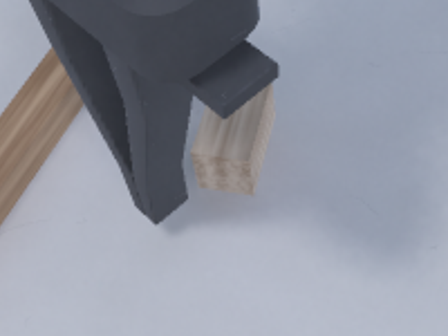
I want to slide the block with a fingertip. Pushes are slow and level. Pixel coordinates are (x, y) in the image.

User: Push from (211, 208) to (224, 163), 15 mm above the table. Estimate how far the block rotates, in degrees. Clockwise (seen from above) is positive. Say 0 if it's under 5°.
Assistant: 0

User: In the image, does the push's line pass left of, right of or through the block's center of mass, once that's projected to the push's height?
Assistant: Through it

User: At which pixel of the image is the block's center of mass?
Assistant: (235, 133)

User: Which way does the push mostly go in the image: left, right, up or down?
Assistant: up
